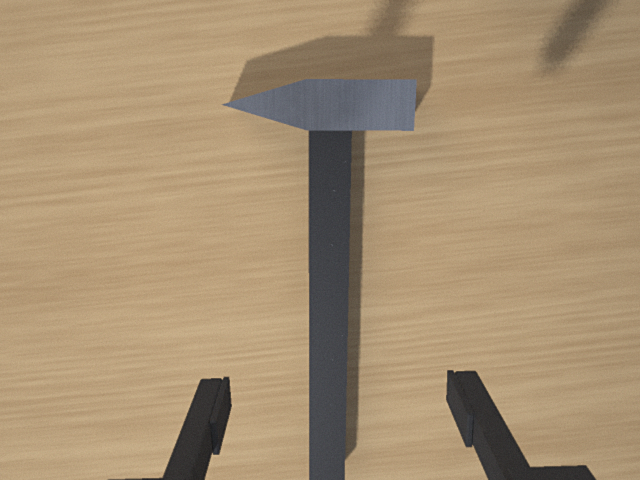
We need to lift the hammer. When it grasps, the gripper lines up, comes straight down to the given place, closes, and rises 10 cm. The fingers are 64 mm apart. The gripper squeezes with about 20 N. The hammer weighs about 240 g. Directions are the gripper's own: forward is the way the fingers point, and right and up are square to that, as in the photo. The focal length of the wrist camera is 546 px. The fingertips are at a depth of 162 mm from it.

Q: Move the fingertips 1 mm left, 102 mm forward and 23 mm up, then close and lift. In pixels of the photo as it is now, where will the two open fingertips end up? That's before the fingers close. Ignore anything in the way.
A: (256, 230) and (394, 226)

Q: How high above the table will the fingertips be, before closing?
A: 6 mm

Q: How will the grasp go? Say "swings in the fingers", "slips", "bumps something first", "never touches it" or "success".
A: success

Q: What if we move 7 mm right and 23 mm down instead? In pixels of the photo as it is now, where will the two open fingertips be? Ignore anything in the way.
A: (260, 456) and (467, 449)

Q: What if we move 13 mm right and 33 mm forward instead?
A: (281, 340) and (461, 335)

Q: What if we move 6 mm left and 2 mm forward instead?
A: (210, 388) and (423, 382)

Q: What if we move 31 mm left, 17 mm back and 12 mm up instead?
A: (101, 389) and (345, 382)
